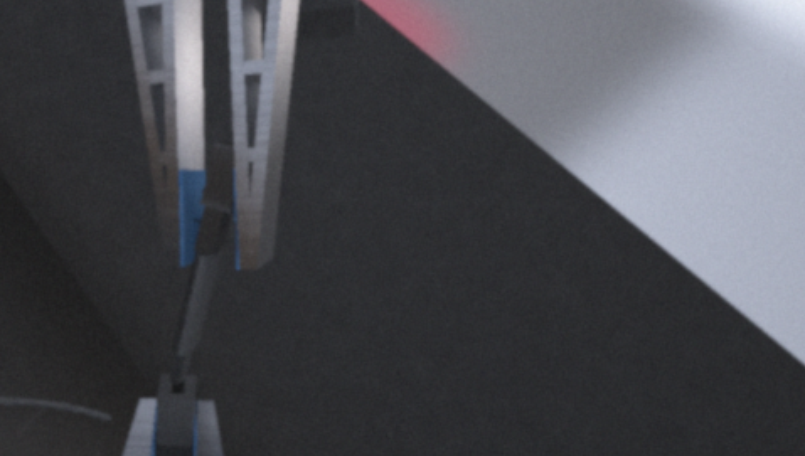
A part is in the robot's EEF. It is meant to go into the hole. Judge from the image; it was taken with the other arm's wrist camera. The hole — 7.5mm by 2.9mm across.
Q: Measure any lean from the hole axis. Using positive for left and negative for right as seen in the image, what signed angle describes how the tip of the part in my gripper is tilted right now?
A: 11°
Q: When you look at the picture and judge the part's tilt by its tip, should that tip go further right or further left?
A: The tip should go further right.
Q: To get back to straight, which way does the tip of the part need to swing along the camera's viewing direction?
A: Toward the camera
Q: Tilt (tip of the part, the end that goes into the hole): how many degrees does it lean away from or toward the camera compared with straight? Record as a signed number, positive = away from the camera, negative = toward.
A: 9°
